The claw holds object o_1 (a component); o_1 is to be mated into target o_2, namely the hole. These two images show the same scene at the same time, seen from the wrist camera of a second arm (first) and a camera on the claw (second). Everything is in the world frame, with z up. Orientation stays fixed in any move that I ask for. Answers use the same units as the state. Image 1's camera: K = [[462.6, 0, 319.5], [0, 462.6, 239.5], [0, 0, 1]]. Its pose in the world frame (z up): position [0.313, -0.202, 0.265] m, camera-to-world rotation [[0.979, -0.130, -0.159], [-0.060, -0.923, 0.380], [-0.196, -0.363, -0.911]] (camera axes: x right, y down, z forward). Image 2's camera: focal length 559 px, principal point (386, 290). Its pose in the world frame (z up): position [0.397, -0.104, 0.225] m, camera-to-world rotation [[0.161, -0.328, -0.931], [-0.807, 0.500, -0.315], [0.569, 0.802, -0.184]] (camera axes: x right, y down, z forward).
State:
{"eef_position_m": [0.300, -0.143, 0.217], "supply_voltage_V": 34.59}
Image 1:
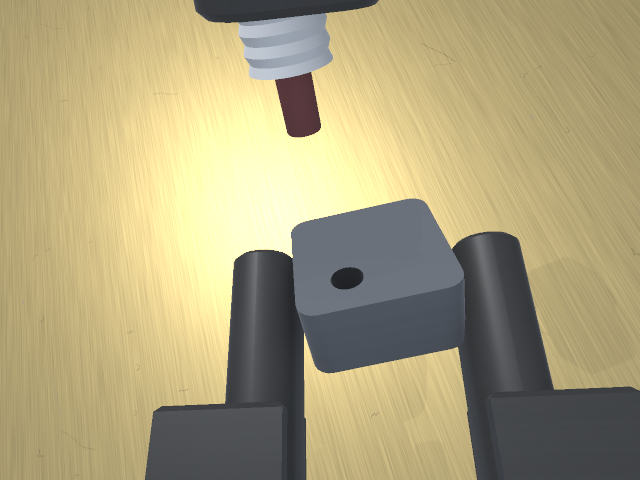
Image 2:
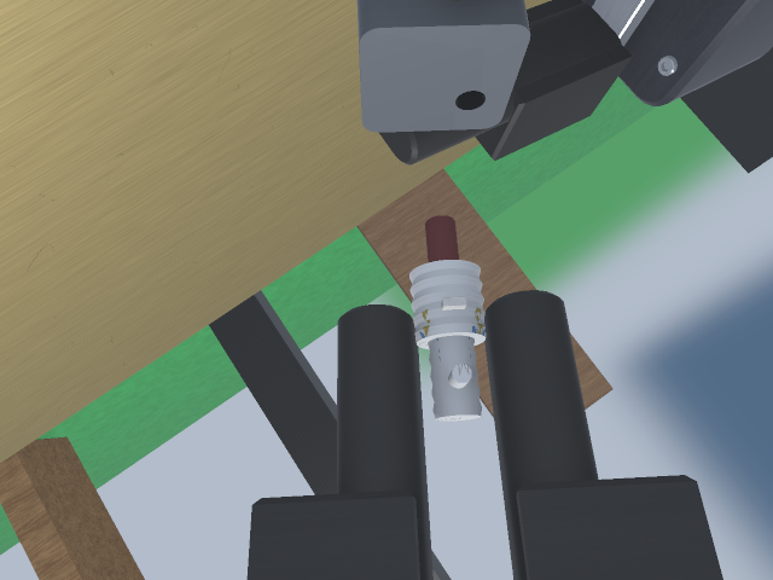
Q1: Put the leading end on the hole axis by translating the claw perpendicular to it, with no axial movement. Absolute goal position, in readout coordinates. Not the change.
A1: [0.303, -0.150, 0.221]
